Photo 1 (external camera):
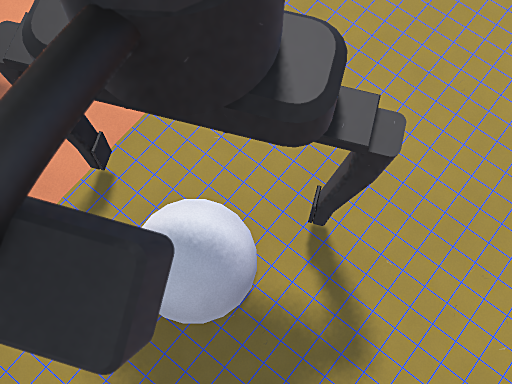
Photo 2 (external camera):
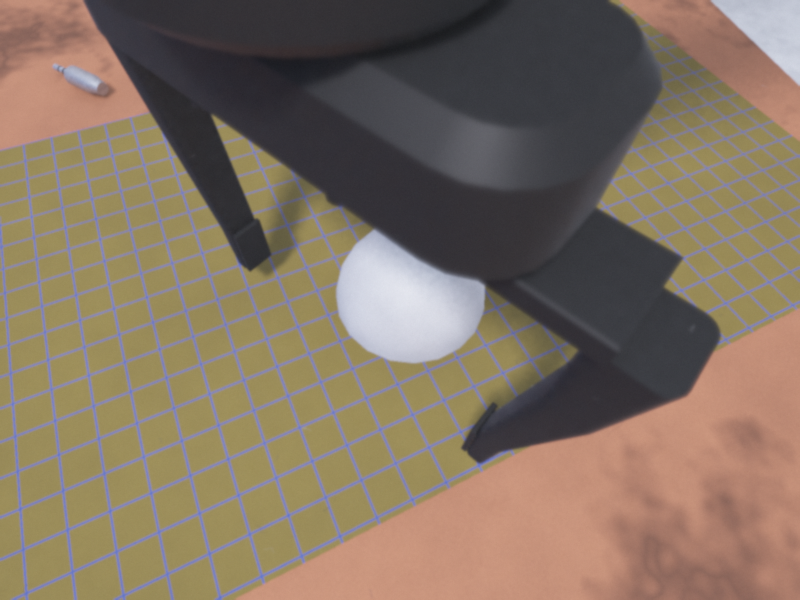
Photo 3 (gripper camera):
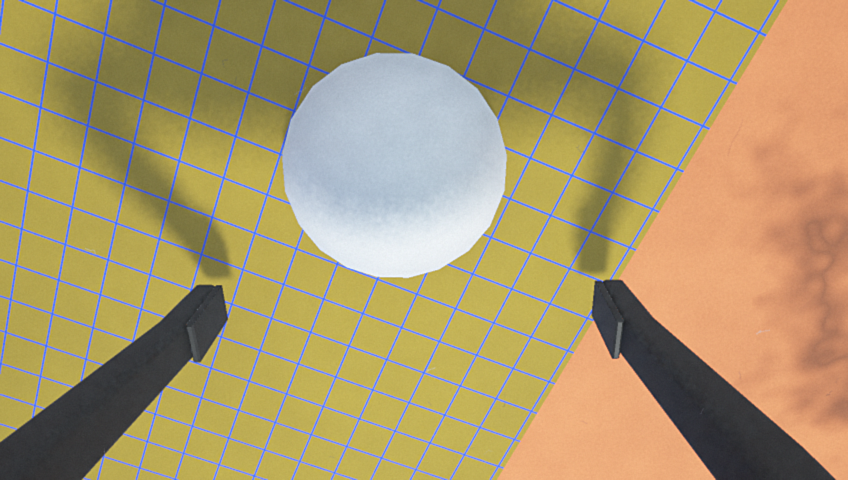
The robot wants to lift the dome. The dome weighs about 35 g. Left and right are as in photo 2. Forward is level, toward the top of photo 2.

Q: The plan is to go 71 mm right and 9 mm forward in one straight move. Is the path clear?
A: No.
